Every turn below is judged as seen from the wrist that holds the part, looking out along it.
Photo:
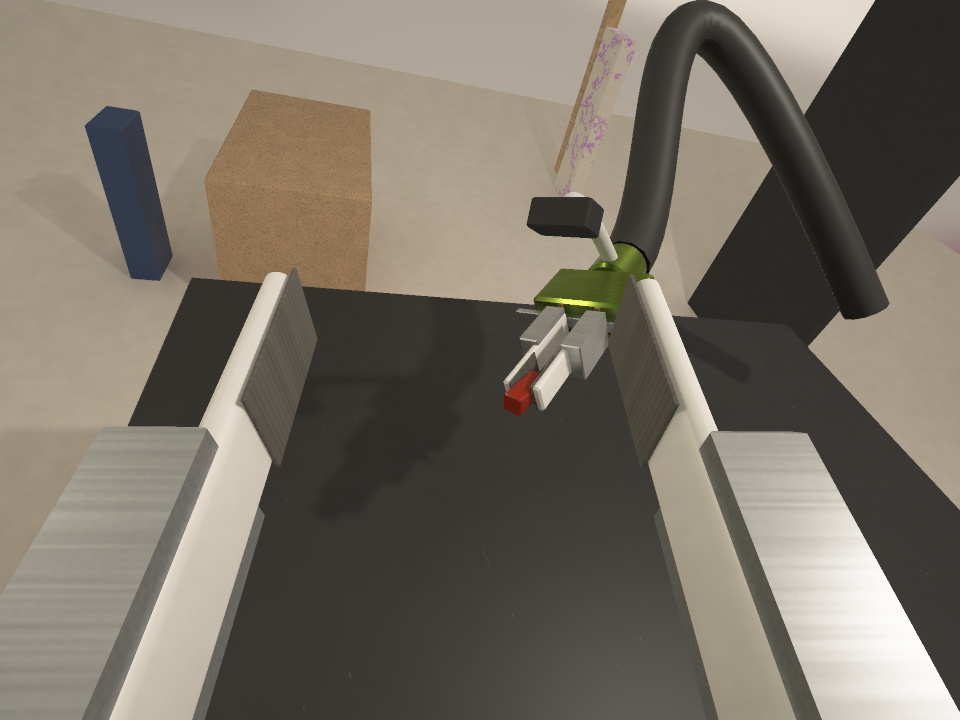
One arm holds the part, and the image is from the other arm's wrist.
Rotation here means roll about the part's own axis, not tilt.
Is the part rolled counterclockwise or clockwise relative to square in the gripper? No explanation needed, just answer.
counterclockwise
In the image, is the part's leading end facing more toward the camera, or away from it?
toward
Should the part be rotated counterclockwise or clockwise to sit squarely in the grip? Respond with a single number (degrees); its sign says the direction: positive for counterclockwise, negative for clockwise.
-12
